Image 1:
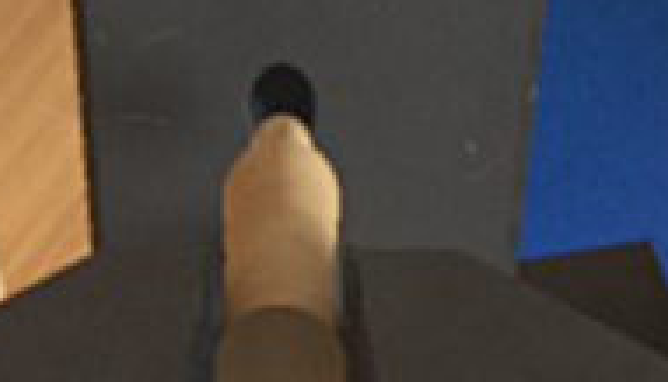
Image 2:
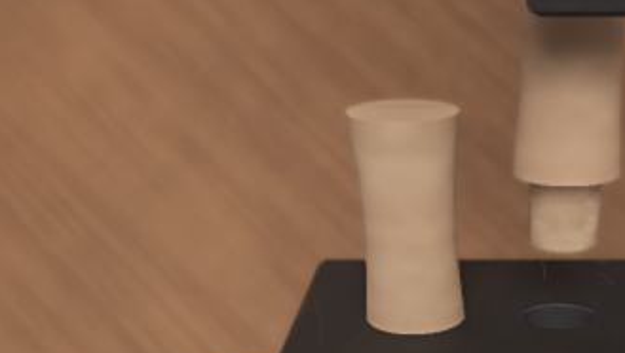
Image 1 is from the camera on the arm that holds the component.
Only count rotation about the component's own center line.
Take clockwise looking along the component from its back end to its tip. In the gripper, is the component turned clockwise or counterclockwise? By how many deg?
0.0°
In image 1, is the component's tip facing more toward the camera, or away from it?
Away
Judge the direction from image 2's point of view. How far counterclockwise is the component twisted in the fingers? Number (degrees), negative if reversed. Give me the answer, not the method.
0.0
